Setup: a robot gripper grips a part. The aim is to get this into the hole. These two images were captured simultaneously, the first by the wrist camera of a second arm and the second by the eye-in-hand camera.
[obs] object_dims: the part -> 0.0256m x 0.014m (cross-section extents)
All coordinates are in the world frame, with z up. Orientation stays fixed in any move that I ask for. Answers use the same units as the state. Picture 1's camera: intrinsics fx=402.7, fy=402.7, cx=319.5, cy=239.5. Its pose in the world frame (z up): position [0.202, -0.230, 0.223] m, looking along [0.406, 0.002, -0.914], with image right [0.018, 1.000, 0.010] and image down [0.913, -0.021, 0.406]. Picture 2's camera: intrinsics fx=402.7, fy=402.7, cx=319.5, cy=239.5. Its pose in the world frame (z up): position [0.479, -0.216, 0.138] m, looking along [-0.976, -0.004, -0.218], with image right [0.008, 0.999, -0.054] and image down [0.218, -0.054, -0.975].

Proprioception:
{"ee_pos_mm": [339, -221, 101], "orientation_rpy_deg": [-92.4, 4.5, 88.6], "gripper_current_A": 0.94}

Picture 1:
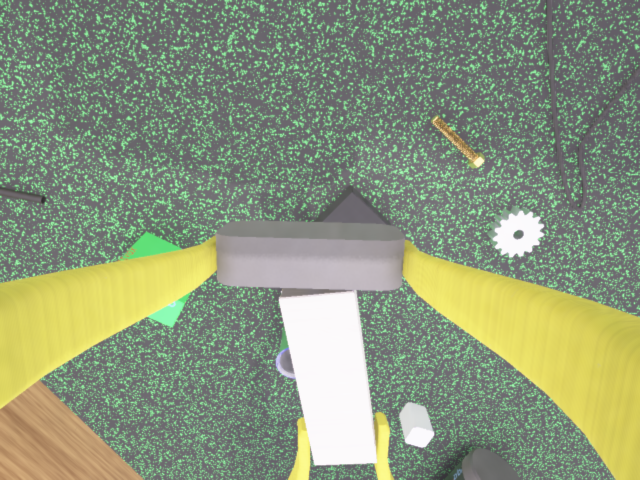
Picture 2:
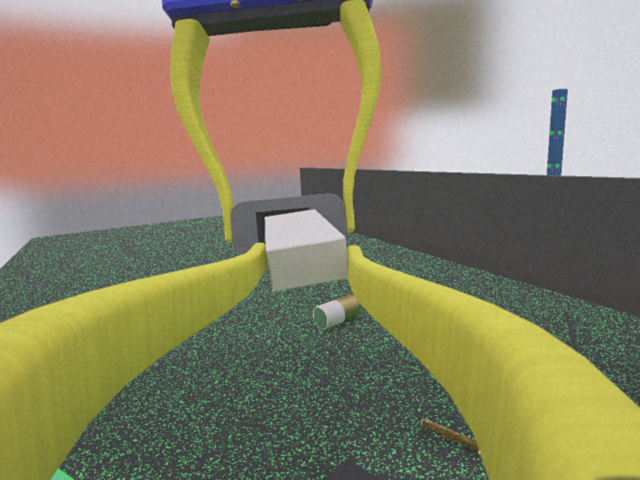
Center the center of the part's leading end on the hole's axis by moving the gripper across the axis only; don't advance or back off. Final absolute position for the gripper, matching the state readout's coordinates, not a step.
[339, -226, 102]
